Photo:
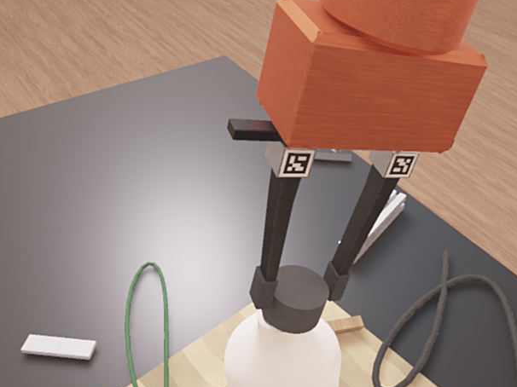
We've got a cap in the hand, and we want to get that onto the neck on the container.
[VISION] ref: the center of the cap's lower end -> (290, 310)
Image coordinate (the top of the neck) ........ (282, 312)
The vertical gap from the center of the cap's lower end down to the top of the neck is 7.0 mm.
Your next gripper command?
Swing the cap's upper end 13° left and 5° to the near side, pivoting on its bottom. Move the cap 5 mm left and 5 mm to the far side. Then slide it straight on.
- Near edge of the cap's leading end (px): (291, 334)
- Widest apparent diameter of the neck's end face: 49 px
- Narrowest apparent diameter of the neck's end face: 39 px
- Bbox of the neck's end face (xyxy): [258, 293, 307, 332]
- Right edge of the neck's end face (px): (307, 311)
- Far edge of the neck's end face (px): (282, 293)
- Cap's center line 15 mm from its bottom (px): (296, 294)
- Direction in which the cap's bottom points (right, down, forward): [-0.28, 0.78, 0.56]
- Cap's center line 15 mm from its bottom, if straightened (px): (290, 295)
